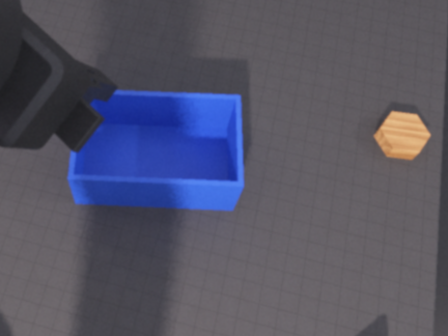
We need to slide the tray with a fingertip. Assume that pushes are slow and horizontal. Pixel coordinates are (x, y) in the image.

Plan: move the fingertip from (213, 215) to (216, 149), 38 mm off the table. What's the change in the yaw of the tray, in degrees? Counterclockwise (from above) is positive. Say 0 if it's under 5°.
28

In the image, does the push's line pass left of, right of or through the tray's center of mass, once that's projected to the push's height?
Right of it

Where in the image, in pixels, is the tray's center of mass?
(156, 153)

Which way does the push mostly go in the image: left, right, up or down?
up
